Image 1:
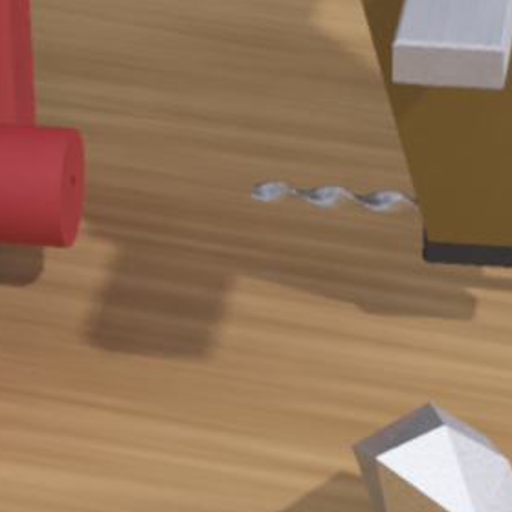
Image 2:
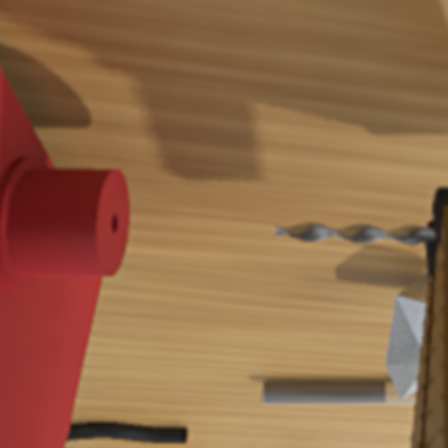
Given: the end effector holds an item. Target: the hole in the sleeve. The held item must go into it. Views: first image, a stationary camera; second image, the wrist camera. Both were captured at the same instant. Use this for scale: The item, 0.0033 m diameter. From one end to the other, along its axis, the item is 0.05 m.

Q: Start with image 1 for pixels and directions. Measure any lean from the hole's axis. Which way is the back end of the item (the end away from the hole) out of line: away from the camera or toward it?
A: Toward it
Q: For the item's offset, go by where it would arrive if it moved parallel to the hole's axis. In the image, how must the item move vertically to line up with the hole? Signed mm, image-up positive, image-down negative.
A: -1.3 mm
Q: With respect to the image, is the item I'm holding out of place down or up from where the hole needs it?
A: up
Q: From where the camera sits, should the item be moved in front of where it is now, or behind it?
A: behind
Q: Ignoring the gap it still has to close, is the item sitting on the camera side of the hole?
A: Yes
